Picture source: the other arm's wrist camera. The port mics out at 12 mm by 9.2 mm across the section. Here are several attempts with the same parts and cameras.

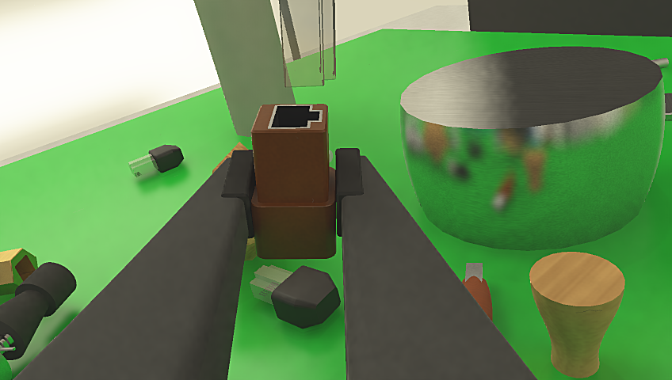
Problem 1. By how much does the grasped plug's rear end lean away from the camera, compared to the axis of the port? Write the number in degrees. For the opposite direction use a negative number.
0
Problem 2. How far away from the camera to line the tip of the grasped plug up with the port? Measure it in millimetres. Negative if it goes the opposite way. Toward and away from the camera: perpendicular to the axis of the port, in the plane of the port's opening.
11
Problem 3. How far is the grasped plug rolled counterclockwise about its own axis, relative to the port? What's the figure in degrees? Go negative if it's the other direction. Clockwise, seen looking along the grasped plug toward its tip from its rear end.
5
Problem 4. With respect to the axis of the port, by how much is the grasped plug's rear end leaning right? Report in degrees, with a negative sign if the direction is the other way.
0
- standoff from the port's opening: 11 mm

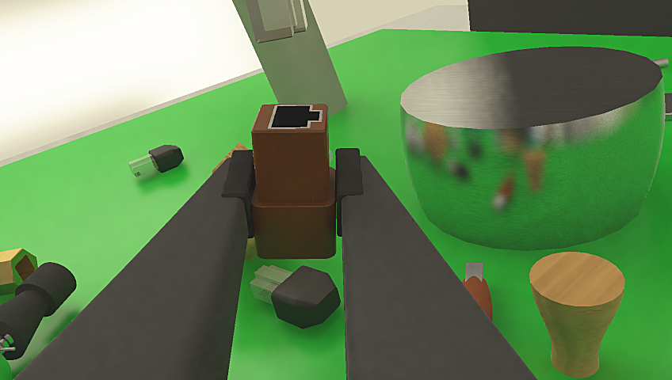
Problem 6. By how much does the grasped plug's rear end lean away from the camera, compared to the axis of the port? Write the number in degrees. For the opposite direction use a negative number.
2
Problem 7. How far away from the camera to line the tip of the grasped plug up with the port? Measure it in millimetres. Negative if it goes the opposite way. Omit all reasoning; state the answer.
1
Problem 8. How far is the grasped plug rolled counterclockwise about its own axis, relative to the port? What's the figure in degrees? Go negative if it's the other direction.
0
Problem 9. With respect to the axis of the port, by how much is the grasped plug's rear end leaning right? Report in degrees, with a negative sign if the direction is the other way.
-9
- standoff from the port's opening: 17 mm

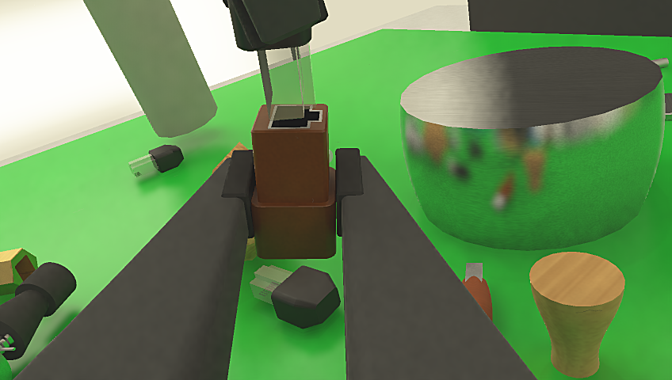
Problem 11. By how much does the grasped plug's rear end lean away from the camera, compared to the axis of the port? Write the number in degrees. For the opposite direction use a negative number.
-7
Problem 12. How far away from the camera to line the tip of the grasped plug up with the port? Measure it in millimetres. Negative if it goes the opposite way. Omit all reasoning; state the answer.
2
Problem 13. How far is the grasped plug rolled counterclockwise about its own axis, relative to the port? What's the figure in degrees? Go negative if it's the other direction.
2
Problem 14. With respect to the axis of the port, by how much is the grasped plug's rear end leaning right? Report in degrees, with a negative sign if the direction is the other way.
-5
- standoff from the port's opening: 3 mm

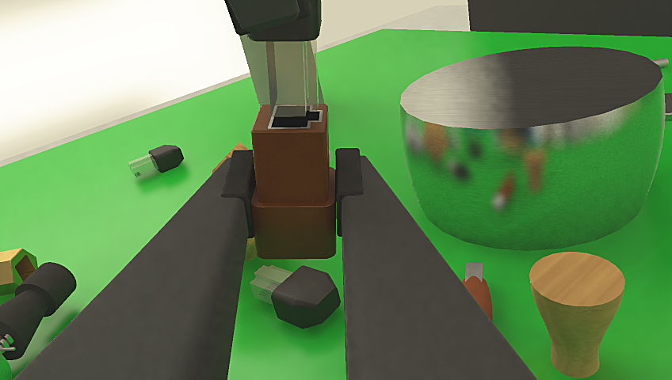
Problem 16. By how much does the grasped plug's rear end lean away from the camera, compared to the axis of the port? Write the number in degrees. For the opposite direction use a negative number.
1
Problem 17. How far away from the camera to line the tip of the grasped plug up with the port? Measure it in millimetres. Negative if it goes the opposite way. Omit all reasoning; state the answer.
0
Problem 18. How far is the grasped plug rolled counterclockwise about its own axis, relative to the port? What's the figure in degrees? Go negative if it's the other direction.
0
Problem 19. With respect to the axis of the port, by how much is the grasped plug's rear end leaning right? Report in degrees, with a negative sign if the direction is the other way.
0
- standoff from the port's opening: 2 mm

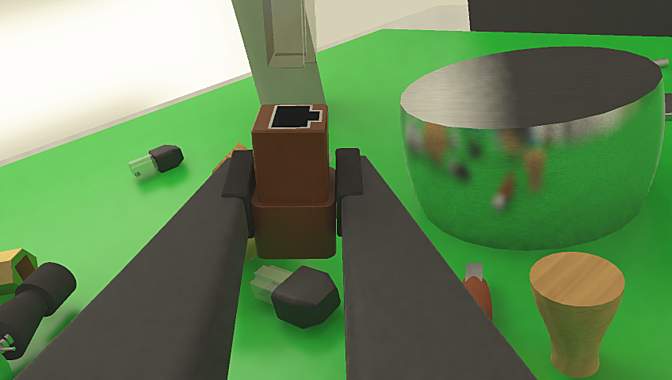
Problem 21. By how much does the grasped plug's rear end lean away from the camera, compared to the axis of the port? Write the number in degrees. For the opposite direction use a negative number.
0
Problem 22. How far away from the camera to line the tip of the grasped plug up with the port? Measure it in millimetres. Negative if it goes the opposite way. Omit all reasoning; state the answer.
0
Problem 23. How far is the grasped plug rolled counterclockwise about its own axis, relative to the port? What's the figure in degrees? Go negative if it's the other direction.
0
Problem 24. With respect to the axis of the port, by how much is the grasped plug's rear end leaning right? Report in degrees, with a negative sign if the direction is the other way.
0
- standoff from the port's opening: 12 mm

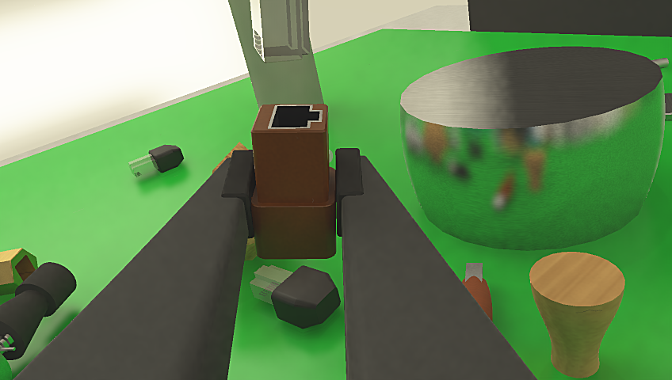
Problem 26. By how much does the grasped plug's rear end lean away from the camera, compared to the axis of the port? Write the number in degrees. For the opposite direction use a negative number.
0
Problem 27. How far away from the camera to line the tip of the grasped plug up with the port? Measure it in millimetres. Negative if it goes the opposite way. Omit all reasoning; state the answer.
5
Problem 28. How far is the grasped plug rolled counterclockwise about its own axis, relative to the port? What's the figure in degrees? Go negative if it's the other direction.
17
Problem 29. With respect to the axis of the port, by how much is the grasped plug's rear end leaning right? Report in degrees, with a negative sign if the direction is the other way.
0
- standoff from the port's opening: 14 mm

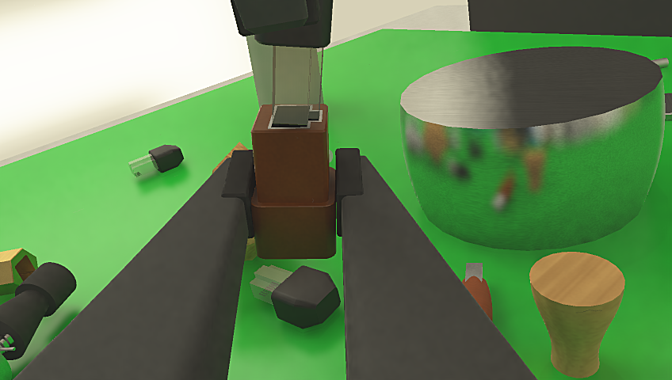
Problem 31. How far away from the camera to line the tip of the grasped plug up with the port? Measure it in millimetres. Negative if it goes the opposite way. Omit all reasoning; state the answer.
5
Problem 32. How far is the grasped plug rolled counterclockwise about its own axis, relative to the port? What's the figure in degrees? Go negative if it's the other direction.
3
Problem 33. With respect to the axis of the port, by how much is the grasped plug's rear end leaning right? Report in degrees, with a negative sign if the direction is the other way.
5
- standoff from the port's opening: 2 mm

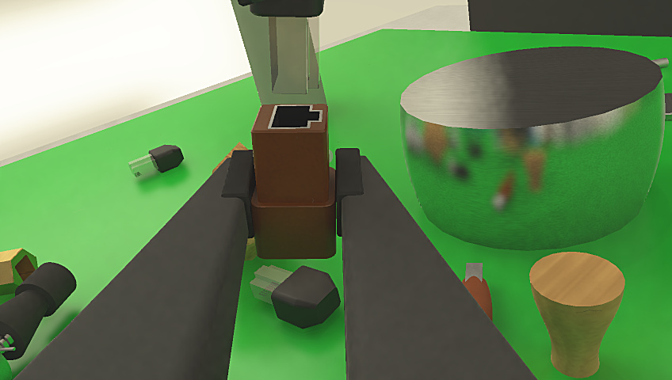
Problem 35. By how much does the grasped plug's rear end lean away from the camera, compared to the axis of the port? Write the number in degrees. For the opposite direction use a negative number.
-2
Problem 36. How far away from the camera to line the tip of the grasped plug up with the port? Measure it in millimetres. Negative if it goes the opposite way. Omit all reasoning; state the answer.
-1
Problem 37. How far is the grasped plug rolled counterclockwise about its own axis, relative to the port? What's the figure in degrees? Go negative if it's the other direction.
0
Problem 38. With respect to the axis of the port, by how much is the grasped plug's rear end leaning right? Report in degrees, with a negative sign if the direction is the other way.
1
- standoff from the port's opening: 6 mm
